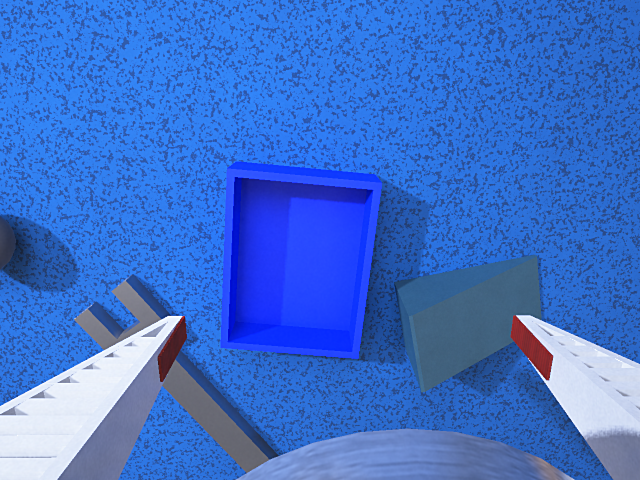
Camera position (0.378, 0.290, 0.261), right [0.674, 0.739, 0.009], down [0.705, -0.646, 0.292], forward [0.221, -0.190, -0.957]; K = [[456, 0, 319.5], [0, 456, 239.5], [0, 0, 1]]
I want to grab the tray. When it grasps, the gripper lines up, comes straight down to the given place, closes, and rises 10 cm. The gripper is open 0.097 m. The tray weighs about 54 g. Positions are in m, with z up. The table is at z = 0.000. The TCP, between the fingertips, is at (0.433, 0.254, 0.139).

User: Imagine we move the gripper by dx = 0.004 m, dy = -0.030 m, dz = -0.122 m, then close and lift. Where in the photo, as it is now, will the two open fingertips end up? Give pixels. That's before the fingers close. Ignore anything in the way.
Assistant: (214, 261) and (384, 261)

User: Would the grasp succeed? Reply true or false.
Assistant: true

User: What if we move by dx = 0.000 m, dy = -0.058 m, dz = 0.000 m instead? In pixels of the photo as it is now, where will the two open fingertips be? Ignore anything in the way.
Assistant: (62, 436) and (364, 435)

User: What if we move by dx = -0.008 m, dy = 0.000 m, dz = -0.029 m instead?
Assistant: (191, 273) and (465, 273)

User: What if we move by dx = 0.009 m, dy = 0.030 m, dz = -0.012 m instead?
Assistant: (282, 268) and (589, 268)

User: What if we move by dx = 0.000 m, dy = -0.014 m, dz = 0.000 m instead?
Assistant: (153, 355) and (473, 355)

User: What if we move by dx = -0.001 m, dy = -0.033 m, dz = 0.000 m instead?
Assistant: (109, 390) and (421, 389)

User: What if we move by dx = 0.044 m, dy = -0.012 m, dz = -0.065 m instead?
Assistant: (278, 339) and (489, 338)
